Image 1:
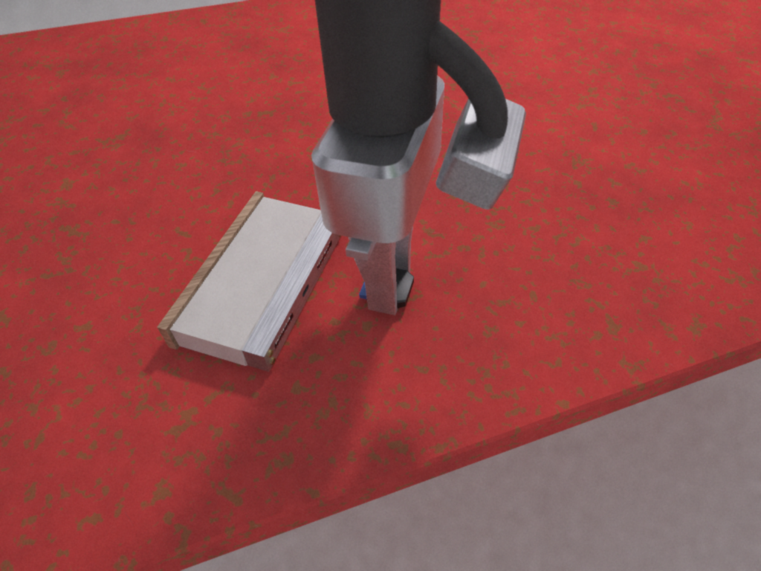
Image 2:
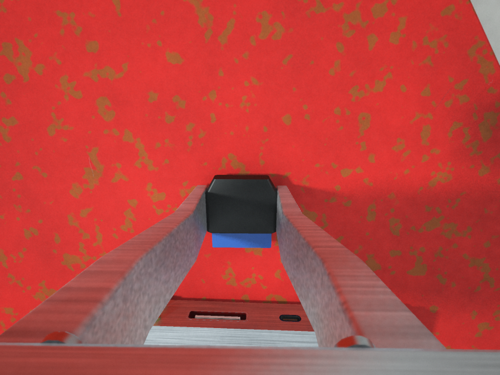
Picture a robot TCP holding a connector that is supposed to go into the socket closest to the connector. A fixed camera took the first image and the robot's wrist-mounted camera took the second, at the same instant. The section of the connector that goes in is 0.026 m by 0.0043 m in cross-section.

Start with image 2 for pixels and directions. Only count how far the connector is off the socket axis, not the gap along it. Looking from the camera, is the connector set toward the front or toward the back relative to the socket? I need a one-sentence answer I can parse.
It is set toward the back.
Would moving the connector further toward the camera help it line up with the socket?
Yes
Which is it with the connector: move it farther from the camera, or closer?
Move it closer to the camera, 4.4 mm.
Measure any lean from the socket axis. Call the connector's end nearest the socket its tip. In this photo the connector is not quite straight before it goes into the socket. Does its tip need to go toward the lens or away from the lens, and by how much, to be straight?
Toward the lens, 2°
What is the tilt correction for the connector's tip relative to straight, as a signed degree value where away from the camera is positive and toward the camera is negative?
-2°
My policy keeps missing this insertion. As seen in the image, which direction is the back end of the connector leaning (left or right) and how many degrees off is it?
Left, 2 degrees
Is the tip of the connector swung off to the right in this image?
Yes.
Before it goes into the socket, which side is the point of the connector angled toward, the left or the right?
It's angled toward the right.
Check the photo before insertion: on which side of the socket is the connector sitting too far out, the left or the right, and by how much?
The right, 10.7 mm
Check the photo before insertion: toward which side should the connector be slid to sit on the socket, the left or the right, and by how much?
The left, 10.7 mm
